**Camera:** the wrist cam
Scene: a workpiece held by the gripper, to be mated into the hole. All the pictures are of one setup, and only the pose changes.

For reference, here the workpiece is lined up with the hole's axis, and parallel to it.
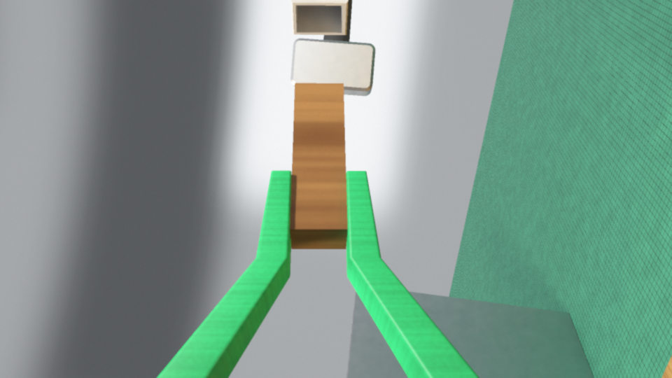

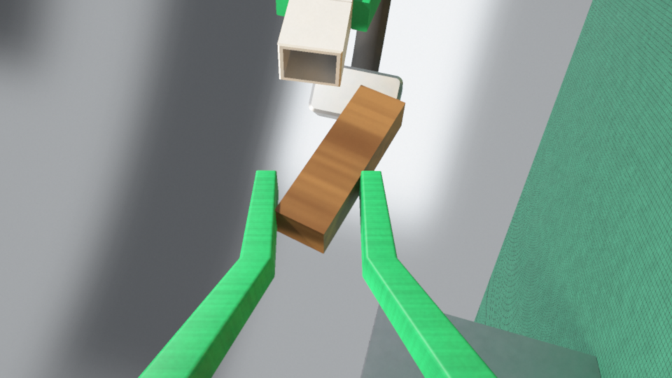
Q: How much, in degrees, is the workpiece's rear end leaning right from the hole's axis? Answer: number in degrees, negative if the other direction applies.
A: -20
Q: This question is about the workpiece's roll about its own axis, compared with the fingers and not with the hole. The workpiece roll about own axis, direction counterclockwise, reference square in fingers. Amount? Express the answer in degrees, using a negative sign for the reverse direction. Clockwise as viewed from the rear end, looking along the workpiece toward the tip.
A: 0
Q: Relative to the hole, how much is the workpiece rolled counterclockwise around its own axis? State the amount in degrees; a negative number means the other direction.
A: 1
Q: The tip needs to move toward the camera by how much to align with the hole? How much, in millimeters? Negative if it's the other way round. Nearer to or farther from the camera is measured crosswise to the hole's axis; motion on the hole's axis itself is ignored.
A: 6.4

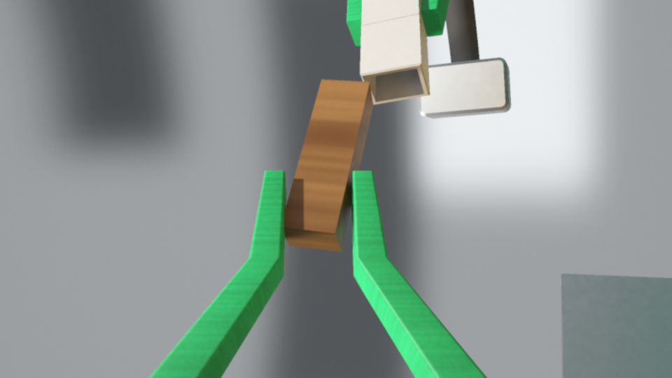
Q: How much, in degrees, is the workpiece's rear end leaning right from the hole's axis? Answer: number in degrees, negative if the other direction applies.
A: -9
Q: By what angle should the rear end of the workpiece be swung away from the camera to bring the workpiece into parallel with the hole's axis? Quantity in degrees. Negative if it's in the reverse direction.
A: -2
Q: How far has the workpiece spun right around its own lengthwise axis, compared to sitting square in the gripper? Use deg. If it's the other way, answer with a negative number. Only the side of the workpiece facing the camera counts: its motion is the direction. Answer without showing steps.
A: -10
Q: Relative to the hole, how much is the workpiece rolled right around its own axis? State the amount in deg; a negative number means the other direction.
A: 9
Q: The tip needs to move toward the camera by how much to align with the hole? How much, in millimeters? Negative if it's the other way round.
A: -1.9

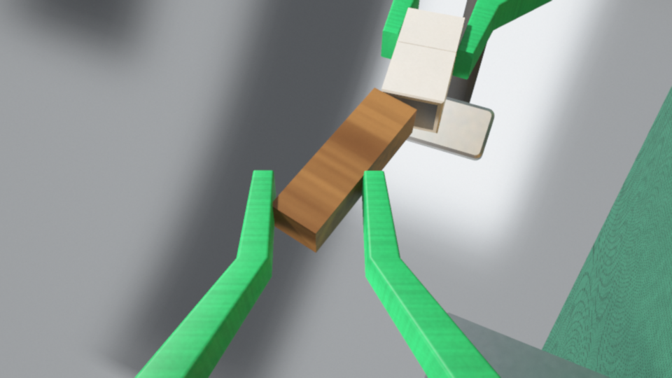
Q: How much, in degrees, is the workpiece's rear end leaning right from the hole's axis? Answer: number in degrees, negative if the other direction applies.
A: -19
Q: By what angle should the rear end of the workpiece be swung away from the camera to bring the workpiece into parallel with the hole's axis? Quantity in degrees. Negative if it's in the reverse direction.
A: -2
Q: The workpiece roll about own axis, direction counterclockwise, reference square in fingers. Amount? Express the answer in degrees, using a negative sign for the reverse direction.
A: 0
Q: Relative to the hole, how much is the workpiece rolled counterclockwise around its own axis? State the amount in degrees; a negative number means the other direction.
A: -2
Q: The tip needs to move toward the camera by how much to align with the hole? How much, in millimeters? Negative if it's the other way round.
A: -1.6

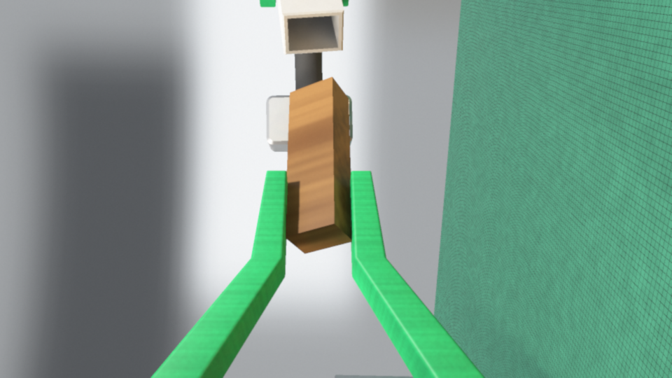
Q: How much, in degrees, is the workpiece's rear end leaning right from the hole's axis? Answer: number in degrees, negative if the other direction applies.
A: -8
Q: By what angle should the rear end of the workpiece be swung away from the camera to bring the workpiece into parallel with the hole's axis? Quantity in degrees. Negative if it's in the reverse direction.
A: -7
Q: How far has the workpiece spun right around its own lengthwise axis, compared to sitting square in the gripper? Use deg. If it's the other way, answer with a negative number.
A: -29
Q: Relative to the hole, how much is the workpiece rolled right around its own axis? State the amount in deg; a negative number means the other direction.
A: -29
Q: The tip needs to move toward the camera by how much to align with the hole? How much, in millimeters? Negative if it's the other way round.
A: 9.0

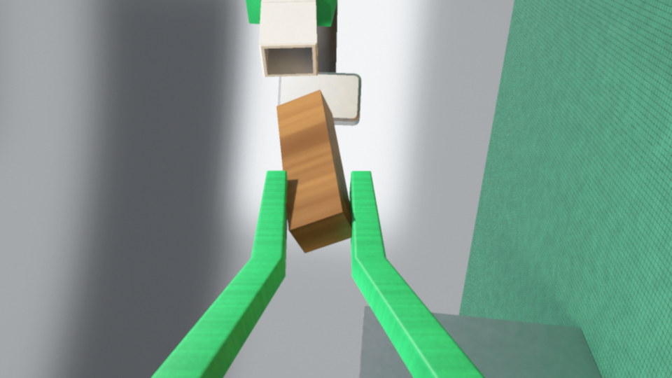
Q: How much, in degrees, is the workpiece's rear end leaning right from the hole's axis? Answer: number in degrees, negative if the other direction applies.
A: 5
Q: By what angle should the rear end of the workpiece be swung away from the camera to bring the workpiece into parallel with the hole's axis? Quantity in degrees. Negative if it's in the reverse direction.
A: 8
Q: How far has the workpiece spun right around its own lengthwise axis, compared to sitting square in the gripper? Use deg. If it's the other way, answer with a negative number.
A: -22
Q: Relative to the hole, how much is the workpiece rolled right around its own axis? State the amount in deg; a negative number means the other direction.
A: -20
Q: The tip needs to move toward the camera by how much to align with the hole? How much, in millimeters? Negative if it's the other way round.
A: -0.2

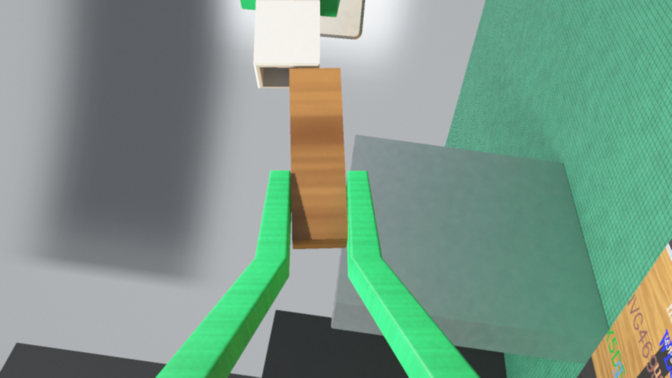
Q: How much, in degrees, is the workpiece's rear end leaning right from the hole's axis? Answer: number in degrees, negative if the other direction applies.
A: 2
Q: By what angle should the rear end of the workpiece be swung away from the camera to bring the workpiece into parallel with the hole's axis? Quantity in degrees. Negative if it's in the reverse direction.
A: 0
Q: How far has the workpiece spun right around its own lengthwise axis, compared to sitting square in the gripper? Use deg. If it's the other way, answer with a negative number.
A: 1
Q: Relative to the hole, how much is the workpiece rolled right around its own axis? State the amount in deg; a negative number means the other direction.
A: 1
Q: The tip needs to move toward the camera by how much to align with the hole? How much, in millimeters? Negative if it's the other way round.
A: -0.9

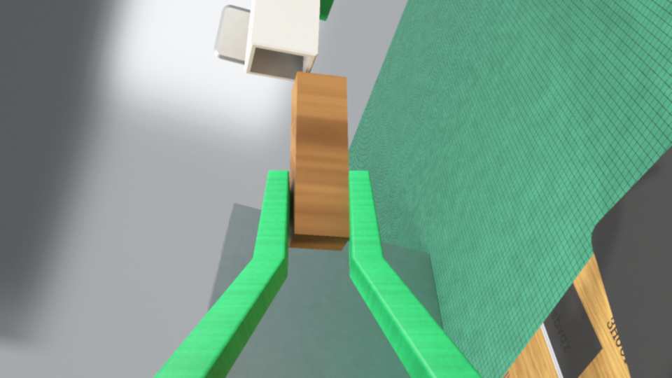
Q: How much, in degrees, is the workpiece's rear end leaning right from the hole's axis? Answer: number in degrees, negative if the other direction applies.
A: 2
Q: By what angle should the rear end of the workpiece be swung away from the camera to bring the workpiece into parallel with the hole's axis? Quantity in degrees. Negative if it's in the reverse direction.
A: -1
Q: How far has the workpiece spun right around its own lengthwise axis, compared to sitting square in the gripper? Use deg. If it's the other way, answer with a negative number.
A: 11
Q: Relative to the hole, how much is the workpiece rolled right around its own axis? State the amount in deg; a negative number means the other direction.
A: -3
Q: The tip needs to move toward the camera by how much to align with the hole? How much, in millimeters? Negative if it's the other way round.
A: 6.0
